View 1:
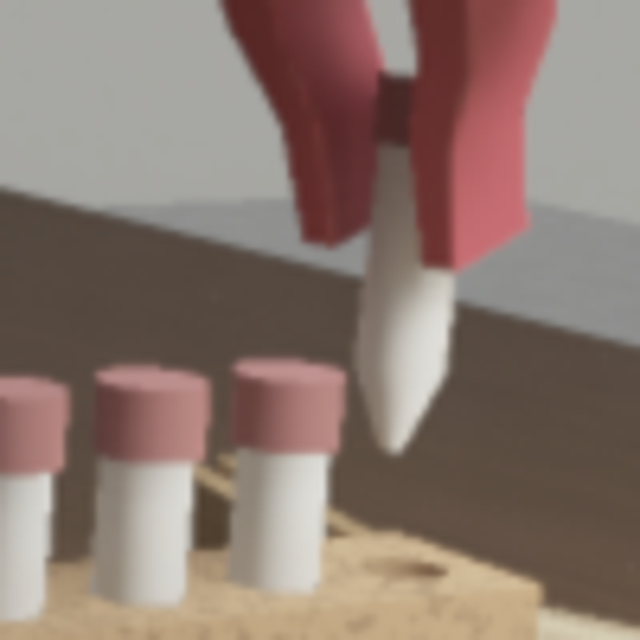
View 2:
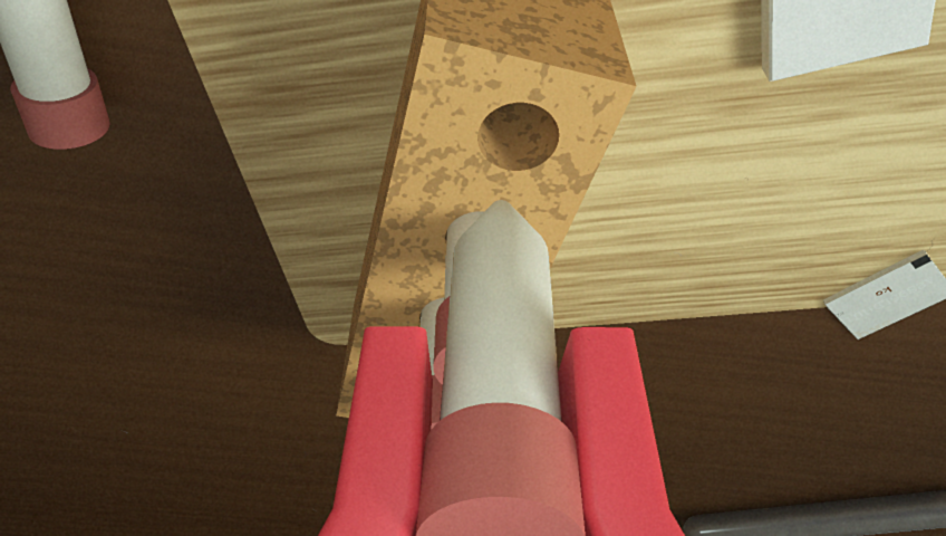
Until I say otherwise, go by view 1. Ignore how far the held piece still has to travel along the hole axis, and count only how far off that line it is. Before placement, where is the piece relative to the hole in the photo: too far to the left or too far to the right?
It's too far to the left.

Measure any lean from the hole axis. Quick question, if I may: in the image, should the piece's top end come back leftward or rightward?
It should come back 2° leftward.

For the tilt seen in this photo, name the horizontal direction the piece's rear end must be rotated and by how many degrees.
Left, 2°

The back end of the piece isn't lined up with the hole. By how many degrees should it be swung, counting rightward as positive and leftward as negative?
-2°

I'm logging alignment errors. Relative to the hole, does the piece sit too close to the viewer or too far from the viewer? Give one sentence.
It sits too far from the viewer.

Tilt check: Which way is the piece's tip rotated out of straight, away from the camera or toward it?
The tip is rotated 5° toward the camera.

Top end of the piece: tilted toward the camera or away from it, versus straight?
Away

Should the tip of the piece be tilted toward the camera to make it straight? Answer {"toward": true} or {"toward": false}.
{"toward": false}
